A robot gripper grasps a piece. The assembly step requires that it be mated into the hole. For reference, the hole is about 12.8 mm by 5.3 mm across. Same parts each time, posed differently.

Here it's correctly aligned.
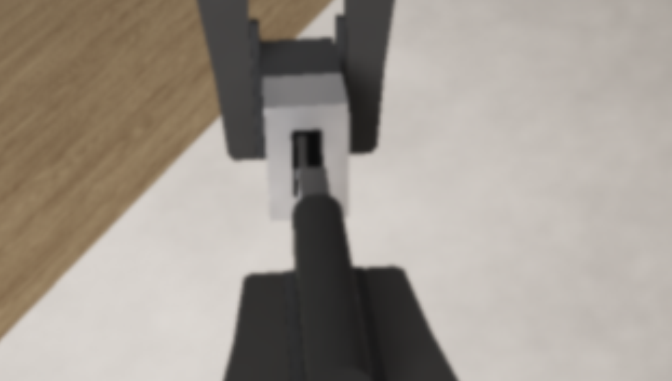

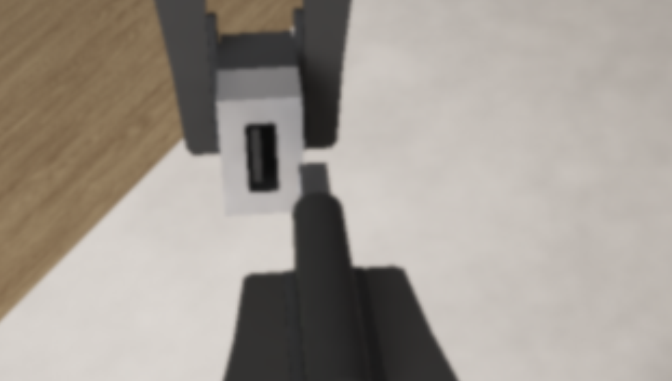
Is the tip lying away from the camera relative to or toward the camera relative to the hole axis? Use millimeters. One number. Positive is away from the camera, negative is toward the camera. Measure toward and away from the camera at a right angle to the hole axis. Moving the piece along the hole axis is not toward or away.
1.3
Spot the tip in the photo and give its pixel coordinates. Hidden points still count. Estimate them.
x=313, y=195

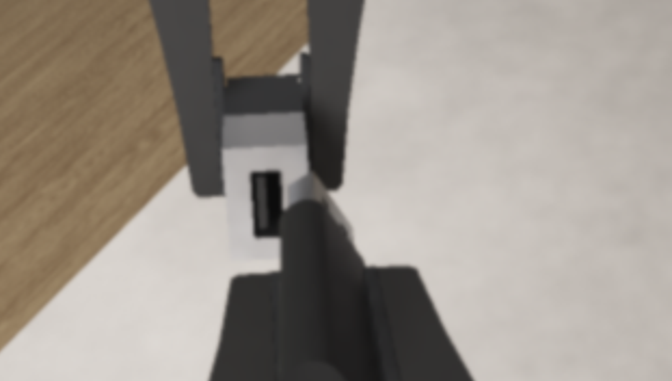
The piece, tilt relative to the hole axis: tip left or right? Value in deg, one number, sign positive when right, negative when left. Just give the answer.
2
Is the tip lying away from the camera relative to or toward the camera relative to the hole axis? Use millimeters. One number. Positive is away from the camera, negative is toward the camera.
-3.7
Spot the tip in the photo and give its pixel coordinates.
x=321, y=206

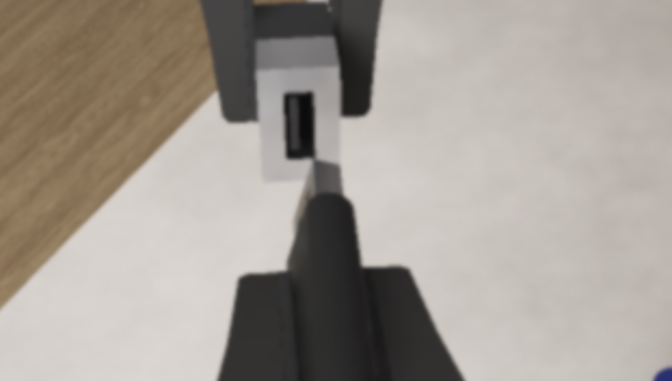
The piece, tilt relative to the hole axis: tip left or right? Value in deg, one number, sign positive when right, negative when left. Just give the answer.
1
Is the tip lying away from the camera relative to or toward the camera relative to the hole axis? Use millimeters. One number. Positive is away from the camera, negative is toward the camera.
2.9
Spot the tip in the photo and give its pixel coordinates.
x=316, y=192

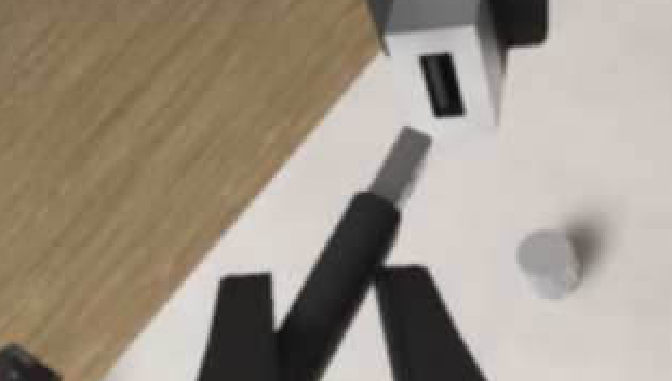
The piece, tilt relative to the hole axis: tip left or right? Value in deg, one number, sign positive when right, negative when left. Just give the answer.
16
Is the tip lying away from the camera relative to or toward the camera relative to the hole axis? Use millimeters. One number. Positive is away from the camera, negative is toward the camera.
-1.2
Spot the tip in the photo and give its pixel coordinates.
x=415, y=147

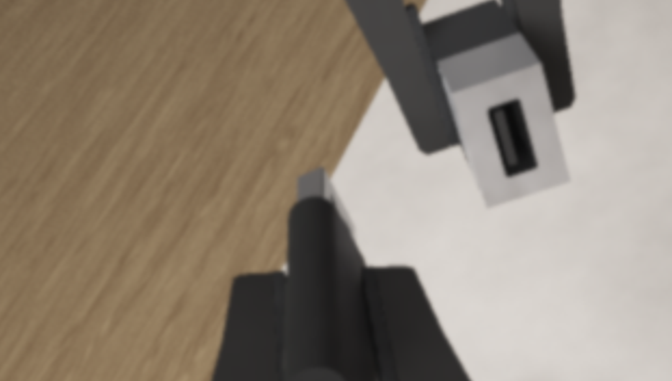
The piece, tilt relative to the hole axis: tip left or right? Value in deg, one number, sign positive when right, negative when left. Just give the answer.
3
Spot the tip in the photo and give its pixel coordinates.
x=326, y=201

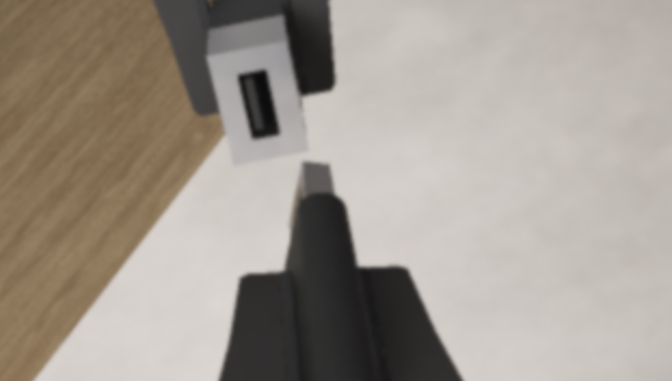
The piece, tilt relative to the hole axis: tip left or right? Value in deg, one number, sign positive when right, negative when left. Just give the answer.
-1
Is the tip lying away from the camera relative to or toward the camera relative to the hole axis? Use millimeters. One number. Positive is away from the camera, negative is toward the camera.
5.4
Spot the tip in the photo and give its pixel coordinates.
x=308, y=194

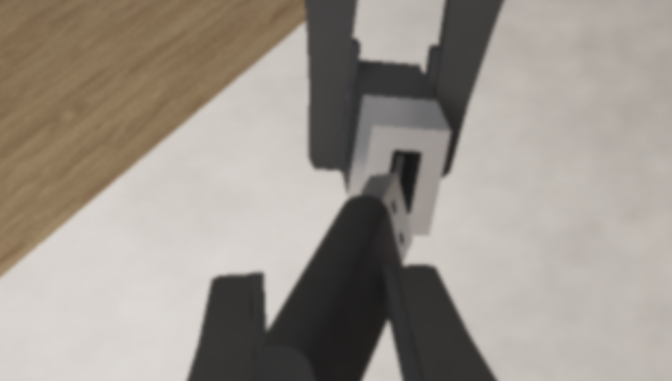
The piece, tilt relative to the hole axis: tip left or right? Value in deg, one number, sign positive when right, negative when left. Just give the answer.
19
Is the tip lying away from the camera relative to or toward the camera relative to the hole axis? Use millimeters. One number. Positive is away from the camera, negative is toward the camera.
-8.4
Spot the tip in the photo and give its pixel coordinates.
x=391, y=208
